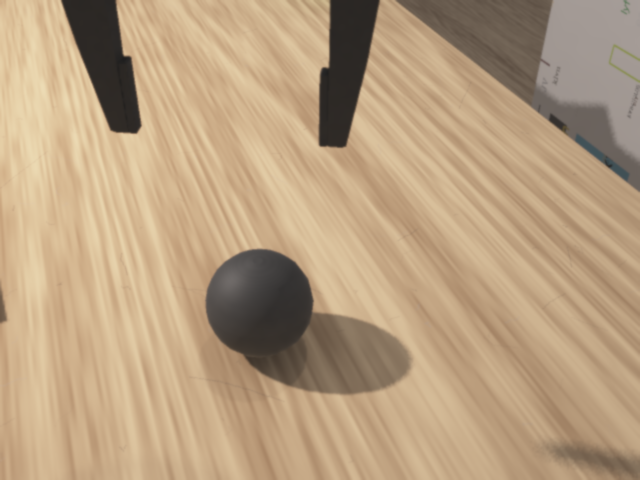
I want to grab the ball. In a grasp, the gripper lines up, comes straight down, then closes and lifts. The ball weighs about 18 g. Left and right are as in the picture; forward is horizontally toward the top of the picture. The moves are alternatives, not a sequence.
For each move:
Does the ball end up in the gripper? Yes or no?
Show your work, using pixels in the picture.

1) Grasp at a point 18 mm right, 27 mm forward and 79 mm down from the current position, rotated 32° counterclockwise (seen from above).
Open fingertips: [232, 307] and [357, 270]
Their height above the table: 18 mm
Way in: a finger hits the ball at [229, 272].
Answer: No

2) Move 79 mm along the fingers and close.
Open fingertips: [170, 332] and [316, 345]
Their height above the table: 18 mm
Way in: clear.
The fingers overlap it by 13 mm from their tips.
They only catch its edge, so the first finger pushes it aside.
Answer: No

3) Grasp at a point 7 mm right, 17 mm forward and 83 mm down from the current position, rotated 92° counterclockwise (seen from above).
Open fingertips: [257, 364] and [276, 269]
Their height above the table: 14 mm
Way in: clear.
The fingers overlap it by 25 mm from their tips.
Width at the pads: 38 mm
Once gripped, the pads press on it head-on.
Weight: about 18 g
Center of mass: [259, 302], 3 mm horizontally from the middle of where it's gripped
The pads can hold that.
Answer: Yes
